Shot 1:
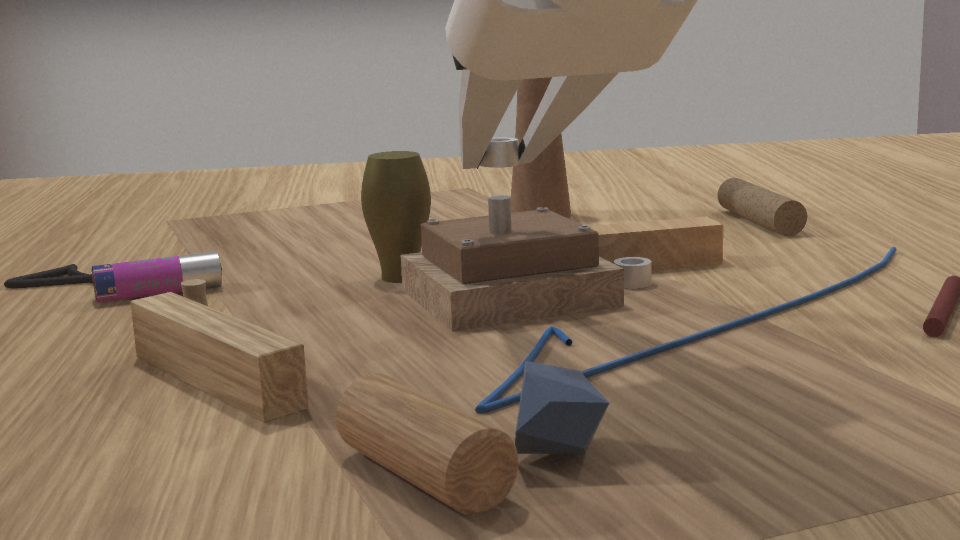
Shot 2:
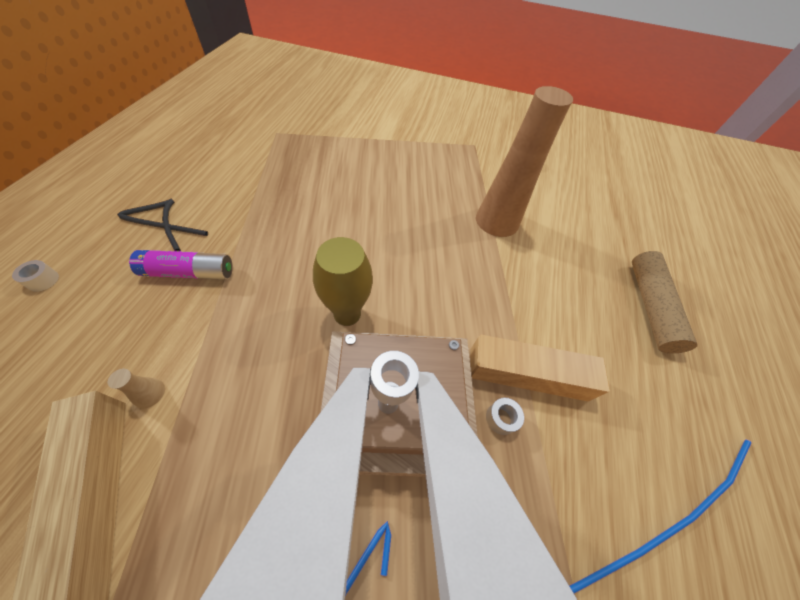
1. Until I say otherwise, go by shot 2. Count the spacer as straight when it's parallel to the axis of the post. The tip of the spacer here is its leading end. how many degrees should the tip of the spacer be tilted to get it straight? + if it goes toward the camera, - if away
-2°
